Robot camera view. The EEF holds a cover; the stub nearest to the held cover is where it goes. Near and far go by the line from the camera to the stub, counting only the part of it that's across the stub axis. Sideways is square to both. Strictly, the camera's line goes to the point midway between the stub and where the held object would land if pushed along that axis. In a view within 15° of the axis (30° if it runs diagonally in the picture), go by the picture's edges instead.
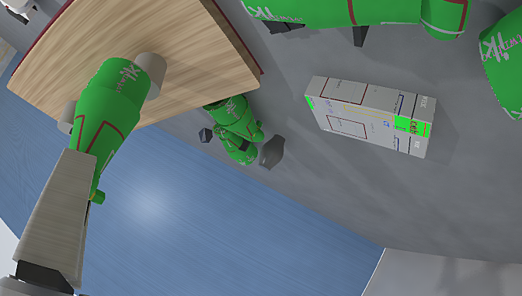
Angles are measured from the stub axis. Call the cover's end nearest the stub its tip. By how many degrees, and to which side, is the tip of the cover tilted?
5.3° to the right

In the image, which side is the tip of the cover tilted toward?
Right

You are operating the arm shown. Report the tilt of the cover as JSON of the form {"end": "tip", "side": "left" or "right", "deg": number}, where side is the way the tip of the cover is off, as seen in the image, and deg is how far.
{"end": "tip", "side": "right", "deg": 5.3}

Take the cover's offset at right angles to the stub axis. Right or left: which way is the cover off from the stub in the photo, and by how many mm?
Left, 13 mm

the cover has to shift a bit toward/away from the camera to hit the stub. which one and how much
away, 9 mm

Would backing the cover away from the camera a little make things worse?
No

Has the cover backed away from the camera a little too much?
No

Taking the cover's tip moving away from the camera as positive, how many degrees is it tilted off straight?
-3.8°

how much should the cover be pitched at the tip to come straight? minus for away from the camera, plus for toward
-3.8°
